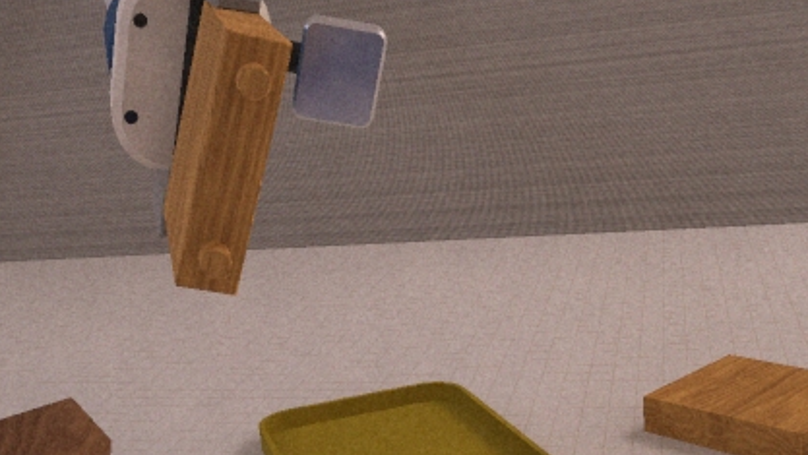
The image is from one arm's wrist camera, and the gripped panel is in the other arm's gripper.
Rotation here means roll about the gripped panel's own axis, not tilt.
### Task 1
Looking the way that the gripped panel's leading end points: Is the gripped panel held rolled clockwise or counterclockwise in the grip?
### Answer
counterclockwise
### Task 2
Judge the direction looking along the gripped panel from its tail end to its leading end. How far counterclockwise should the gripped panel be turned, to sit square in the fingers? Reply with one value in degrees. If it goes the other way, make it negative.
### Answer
-5
